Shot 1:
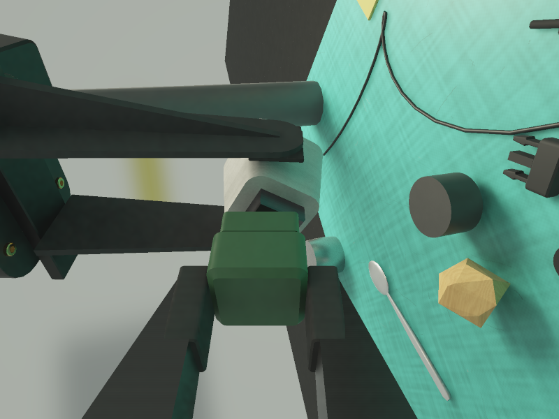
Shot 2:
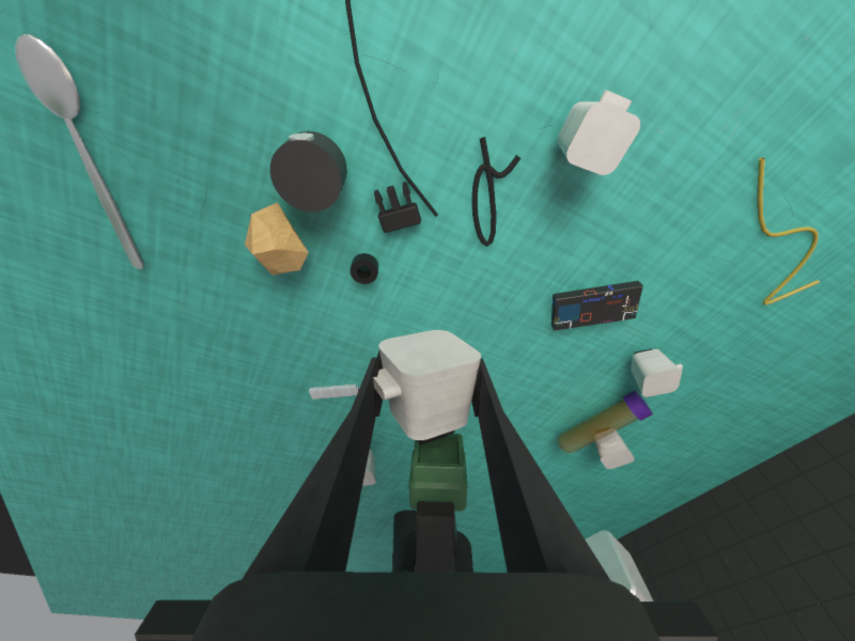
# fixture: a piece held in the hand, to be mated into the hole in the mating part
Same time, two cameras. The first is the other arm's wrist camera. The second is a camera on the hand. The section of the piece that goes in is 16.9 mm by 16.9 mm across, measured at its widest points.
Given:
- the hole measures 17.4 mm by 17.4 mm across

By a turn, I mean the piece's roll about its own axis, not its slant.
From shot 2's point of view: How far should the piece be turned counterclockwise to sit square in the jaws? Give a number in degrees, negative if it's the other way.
-27.3

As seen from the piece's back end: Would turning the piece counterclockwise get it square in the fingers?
No

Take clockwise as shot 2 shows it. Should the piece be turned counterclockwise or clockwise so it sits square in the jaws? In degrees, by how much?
27.3° clockwise

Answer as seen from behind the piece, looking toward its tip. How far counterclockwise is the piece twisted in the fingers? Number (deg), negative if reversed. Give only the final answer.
+27.3
